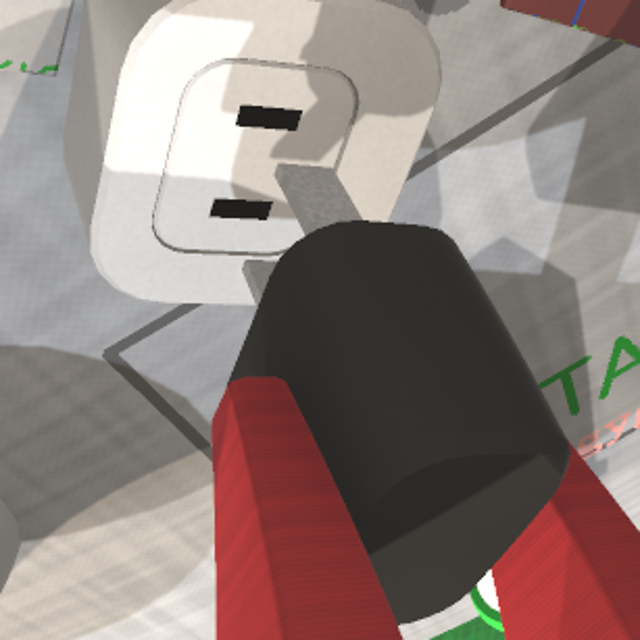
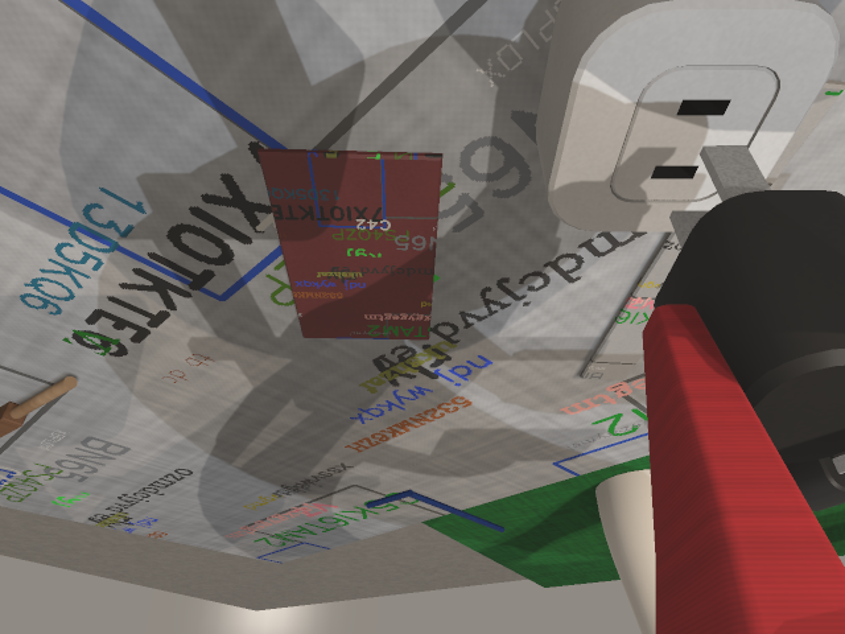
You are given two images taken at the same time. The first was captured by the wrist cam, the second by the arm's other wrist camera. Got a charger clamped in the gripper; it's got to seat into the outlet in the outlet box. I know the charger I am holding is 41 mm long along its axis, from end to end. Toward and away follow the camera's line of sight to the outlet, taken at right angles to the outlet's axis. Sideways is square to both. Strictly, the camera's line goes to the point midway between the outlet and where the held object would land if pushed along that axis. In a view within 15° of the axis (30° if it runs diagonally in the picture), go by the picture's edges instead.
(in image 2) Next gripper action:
It's lined up and straight, so push it straight in.
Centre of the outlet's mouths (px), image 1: (255, 165)
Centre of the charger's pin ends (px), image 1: (285, 218)
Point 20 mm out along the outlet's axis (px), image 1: (315, 283)
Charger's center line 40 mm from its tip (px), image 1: (424, 540)
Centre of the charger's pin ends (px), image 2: (704, 182)
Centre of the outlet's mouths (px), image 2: (688, 141)
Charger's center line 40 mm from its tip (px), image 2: (811, 412)
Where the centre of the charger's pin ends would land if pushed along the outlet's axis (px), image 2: (686, 143)
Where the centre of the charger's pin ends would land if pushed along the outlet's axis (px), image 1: (256, 163)
